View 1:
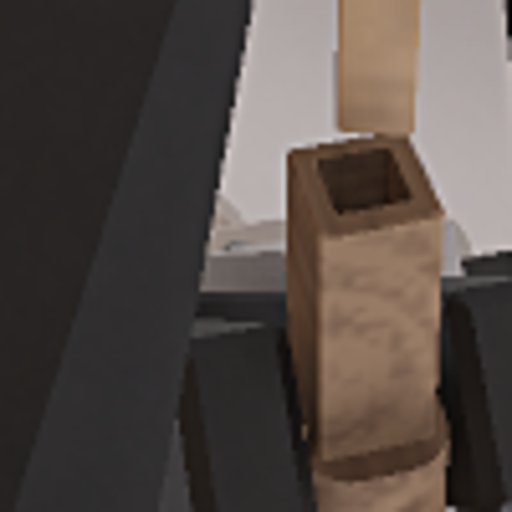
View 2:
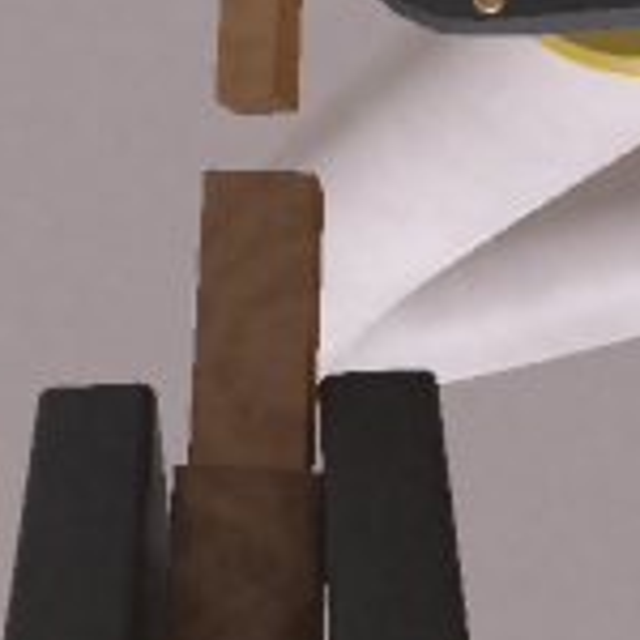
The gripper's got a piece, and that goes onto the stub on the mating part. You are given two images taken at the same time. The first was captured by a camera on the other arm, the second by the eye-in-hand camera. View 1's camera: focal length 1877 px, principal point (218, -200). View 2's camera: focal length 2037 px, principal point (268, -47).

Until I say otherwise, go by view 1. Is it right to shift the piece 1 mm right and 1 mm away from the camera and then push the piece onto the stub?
Not yet. Swing the piece's tail end 2.2 degrees away from the camera, pivoting on its leading end. Roll it 18.8 degrees counterclockwise, as seen from its tail end. Then make that move, and push it straight on.
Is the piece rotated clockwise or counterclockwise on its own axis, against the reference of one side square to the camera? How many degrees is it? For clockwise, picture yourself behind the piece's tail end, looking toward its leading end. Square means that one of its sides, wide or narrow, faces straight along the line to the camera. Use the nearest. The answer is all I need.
Clockwise, 17.6 degrees
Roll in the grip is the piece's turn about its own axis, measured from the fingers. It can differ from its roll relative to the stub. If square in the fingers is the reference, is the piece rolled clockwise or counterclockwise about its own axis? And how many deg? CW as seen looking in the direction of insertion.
Counterclockwise, 3.3 degrees
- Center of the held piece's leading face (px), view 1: (363, 180)
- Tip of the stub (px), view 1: (375, 106)
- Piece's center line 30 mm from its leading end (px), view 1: (359, 442)
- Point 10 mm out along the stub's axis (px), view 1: (371, 200)
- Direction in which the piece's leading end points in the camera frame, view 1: [-0.03, -0.85, -0.53]
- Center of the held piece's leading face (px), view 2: (265, 180)
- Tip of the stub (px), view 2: (256, 106)
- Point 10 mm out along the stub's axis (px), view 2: (250, 217)
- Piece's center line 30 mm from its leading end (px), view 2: (249, 534)
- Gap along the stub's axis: 7 mm
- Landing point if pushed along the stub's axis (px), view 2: (268, 109)
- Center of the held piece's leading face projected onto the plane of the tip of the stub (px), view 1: (365, 117)
